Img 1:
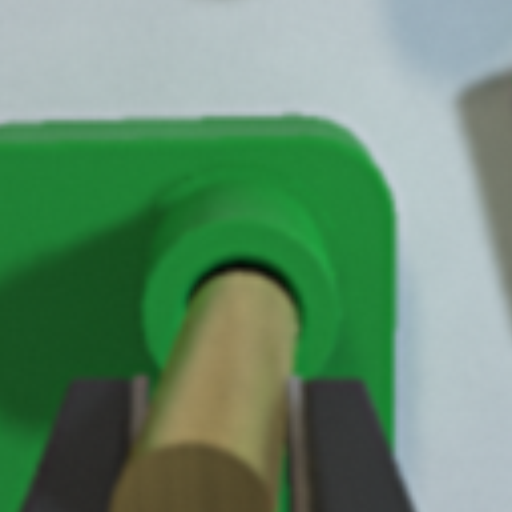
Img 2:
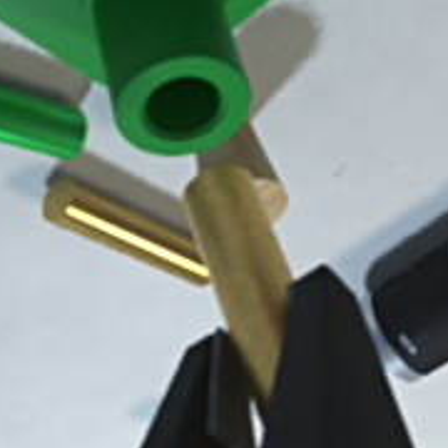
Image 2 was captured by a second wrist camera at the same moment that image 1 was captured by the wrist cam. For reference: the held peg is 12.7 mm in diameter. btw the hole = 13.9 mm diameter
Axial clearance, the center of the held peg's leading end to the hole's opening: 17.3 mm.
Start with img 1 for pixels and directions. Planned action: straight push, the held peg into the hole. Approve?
No. Tilt the held peg's tail end 5° right, pivoting on its leading end. Move the held peg 3.4 mm down in the image. Then push it straight in.
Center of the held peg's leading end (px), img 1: (241, 327)
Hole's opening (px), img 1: (239, 317)
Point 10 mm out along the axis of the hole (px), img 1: (241, 339)
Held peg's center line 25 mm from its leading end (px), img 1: (224, 394)
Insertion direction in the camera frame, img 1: [0.00, -0.31, 0.95]
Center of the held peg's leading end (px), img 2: (217, 191)
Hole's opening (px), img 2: (184, 109)
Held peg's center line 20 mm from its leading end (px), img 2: (253, 283)
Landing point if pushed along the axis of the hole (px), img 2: (197, 118)
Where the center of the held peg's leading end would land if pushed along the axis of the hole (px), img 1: (239, 290)

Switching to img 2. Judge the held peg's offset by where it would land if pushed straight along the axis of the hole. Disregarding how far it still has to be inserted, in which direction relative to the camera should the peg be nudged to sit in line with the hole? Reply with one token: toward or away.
toward

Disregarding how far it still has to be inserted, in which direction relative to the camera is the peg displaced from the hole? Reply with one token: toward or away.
away
